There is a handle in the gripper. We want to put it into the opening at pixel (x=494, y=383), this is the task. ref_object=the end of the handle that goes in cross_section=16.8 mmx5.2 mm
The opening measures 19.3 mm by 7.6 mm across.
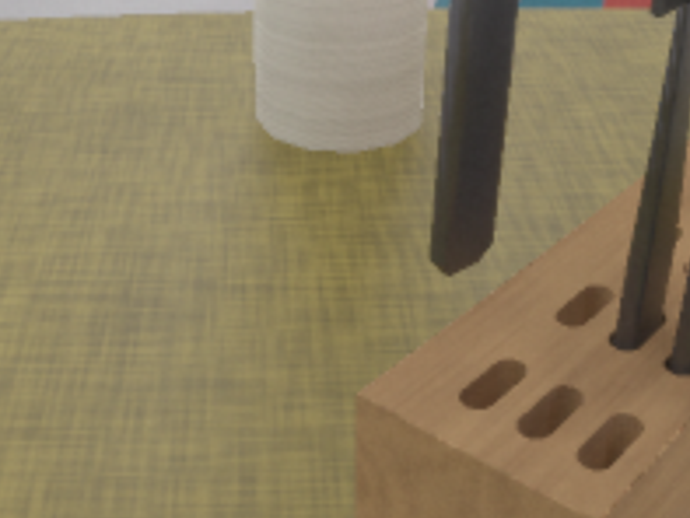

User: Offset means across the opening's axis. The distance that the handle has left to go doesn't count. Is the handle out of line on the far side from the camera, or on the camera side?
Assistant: On the far side from the camera, 13 mm.
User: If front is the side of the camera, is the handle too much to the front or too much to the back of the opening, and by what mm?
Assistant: Too much to the back, 13 mm.
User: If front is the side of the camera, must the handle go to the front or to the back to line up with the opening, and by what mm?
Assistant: To the front, 13 mm.
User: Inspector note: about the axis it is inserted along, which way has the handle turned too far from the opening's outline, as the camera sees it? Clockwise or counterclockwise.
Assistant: clockwise
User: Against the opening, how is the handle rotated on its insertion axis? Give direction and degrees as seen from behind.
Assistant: Clockwise 7°
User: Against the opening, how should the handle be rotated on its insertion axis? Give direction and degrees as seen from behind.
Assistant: Anticlockwise 7°
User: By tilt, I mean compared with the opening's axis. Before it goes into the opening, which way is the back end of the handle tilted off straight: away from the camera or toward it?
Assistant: The back end is tilted 2° away from the camera.
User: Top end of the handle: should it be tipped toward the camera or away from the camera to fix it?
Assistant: toward
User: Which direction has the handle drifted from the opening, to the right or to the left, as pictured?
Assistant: It has drifted to the left.
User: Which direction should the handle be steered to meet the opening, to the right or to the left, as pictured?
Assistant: It should be steered to the right.
